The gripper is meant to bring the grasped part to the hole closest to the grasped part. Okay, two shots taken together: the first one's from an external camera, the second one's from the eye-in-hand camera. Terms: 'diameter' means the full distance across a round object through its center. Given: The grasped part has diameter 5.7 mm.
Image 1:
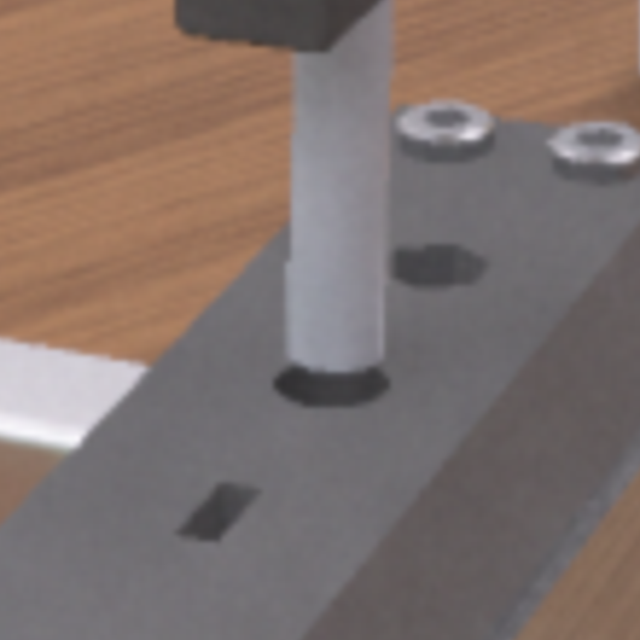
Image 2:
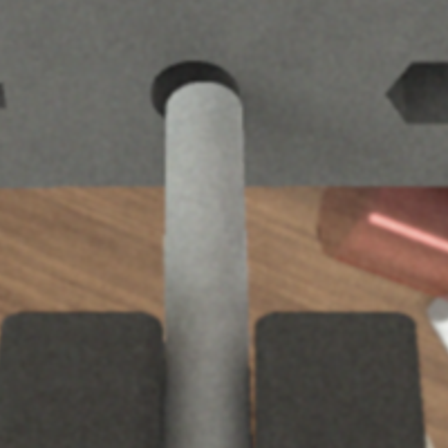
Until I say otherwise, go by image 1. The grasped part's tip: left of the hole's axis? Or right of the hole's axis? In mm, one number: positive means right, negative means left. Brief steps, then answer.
Tip at [335, 352], hole at [331, 383]
Gap along the axis ≈ 1.7 mm
Pushed straight in, it lands at [335, 378]
Its miss has a component of 4.0 px right
Scale that way ≈ 16.93 px/mm
Offset = 4.0 / 16.93 = 0.2 mm
So: 0.2
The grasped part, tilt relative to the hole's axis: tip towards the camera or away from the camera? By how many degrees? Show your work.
Tip at [335, 352]
10 mm back along its center line: [339, 194]
If it were straight, that would be at [333, 196]
The difference has a component of 1.1 px away from the camera
At about 6.77 px/mm, that's 1.1 / 6.77 = 0.2 mm
Its back end leans asin(0.2 / 10) = 1° that way, so its tip points towards the camera
So: towards, 1 deg
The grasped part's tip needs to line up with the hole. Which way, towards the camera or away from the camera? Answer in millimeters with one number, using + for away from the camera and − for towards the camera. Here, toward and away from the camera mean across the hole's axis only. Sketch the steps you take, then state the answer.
Image 1: tip at [335, 352], hole at [331, 383]
Image 2: tip at [204, 110], hole at [195, 95]
Let g be the gap along the axis, d the offset away from image 1's camera, and s the offset to the right in image 1
s ≈ 0.2 mm
In image 1 it looks 1.9 mm out along the axis: 0.91 g + 0.42 d = 1.9
In image 2 it looks 0.7 mm across the axis (right is positive): 0.91 d + 0.41 s = 0.7
Solving: g = 1.8 mm, d = 0.7 mm
So: -0.7
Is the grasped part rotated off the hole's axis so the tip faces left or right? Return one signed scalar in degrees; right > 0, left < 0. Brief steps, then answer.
Tip at [335, 352]
10 mm back along its center line: [339, 194]
If it were straight, that would be at [333, 196]
The difference has a component of 5.8 px right
At about 17.1 px/mm, that's 5.8 / 17.1 = 0.3 mm
Its back end leans asin(0.3 / 10) = 2° that way, so its tip points left
So: -2
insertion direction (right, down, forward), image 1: [0.02, 0.94, 0.33]
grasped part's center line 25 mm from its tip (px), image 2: [207, 375]
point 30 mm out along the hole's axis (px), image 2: [183, 410]
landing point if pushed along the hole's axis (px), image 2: [204, 94]
